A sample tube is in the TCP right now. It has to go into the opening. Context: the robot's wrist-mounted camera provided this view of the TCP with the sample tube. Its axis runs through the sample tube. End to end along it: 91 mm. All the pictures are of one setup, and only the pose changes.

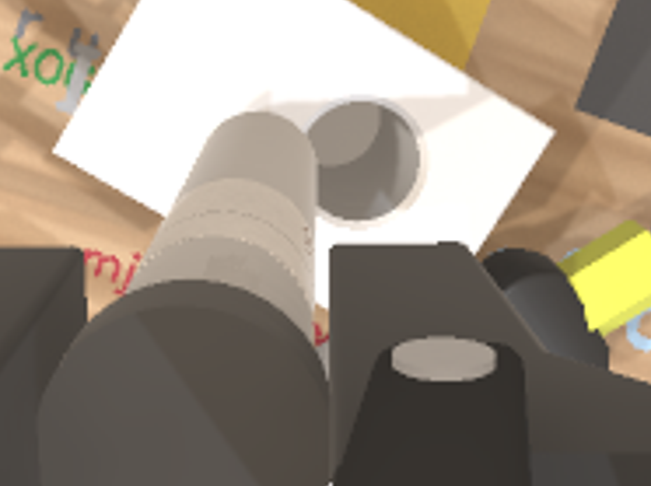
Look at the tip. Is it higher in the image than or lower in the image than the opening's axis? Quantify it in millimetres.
higher, 0.7 mm

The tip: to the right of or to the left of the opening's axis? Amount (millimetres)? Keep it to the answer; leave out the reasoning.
left, 13.4 mm

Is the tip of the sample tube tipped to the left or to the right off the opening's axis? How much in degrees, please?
right, 5 deg

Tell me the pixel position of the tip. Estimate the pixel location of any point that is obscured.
(258, 168)

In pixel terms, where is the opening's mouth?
(360, 163)

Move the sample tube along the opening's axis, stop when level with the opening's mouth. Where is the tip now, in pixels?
(256, 159)

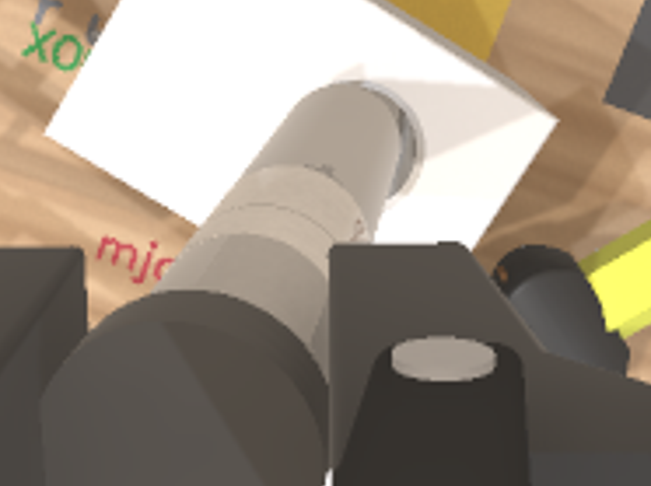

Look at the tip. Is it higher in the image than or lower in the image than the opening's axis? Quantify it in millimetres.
higher, 1.8 mm

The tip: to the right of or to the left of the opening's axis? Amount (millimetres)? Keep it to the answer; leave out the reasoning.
left, 1.7 mm

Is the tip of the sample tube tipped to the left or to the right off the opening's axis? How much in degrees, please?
right, 7 deg

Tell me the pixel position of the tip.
(341, 142)

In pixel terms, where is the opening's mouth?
(354, 150)

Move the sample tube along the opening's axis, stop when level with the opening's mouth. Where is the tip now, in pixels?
(341, 136)
